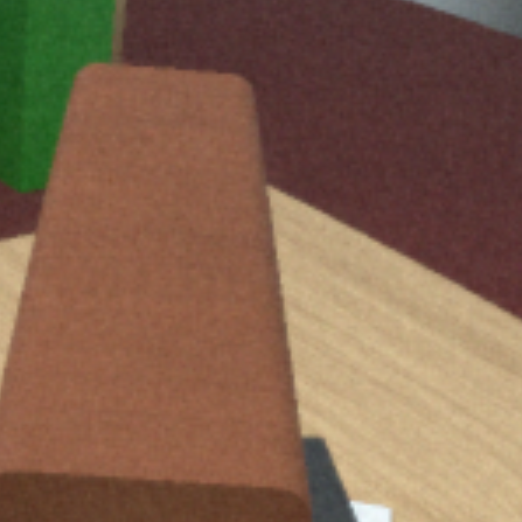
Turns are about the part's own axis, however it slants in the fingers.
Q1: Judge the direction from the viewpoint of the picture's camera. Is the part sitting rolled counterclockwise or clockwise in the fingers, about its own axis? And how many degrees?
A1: clockwise, 6°
